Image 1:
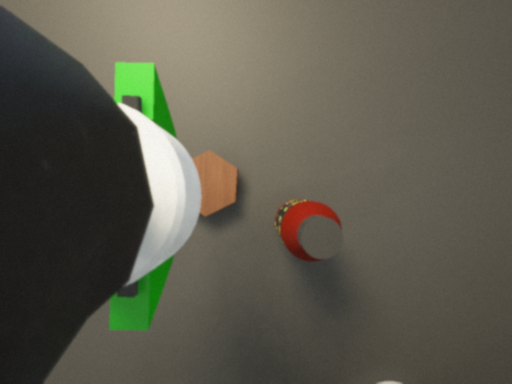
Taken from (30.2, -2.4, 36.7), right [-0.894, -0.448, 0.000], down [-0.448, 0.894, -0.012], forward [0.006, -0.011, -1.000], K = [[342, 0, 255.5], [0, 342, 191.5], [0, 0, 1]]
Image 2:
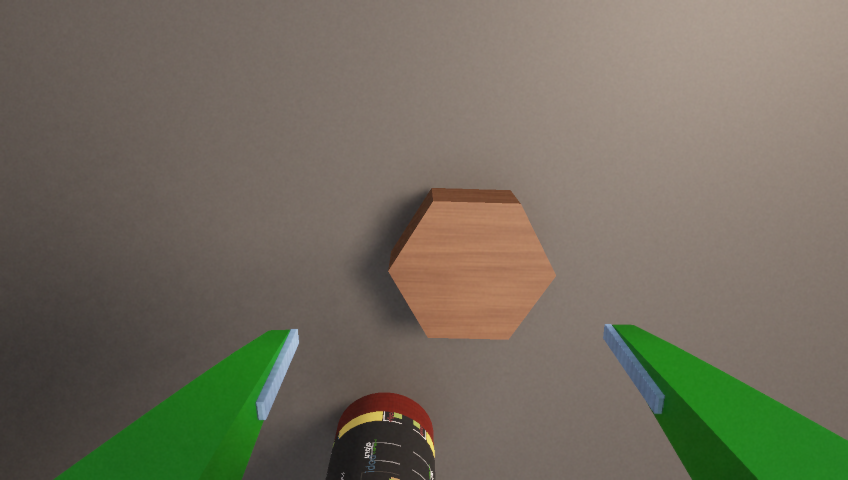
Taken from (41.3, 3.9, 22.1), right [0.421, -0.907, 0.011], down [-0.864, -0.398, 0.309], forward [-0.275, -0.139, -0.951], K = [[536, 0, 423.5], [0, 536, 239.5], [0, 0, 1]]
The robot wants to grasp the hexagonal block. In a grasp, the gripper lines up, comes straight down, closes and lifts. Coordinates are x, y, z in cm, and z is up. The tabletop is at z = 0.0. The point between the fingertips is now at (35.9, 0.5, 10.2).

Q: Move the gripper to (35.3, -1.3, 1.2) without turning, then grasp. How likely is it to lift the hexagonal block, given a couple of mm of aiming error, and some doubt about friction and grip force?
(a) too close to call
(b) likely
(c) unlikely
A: b
